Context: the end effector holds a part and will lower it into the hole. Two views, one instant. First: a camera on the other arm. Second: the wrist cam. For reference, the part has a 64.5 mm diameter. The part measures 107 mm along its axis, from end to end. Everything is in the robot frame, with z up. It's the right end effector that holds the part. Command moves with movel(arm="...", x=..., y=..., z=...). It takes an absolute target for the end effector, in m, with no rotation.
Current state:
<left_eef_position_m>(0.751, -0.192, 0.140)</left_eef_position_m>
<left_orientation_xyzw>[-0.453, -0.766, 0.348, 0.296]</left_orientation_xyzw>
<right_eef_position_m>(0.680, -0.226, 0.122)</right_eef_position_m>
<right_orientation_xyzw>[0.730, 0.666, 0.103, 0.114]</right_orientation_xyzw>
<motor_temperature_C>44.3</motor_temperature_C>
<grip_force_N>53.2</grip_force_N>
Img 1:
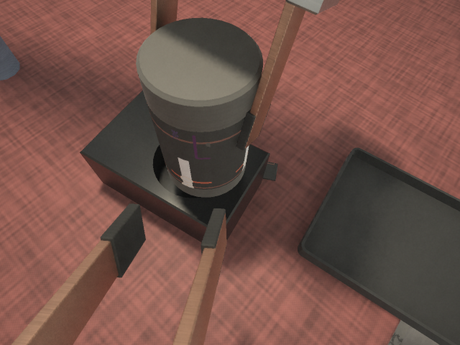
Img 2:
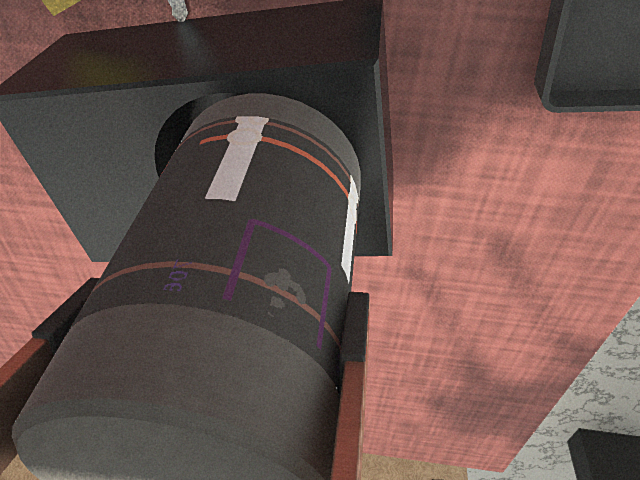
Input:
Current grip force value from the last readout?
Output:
53.2 N

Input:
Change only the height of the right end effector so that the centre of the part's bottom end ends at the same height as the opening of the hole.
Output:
movel(arm="right", x=0.680, y=-0.226, z=0.121)

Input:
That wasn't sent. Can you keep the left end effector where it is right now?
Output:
movel(arm="left", x=0.751, y=-0.192, z=0.140)
